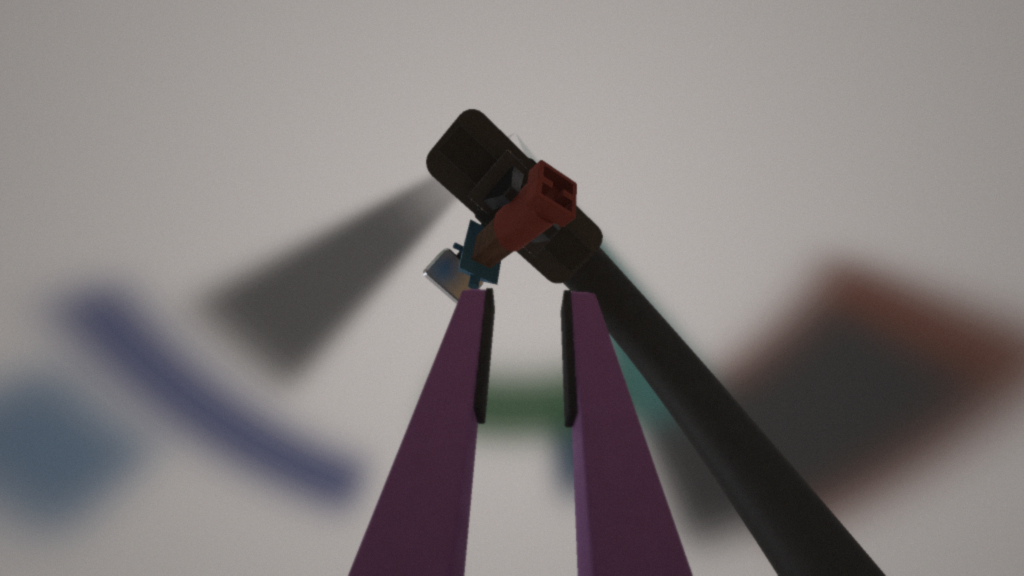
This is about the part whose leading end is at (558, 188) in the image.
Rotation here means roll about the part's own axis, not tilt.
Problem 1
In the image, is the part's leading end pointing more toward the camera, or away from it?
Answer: Toward
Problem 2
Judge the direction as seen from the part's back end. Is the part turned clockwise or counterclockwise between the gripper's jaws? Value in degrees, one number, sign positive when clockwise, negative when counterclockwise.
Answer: 19
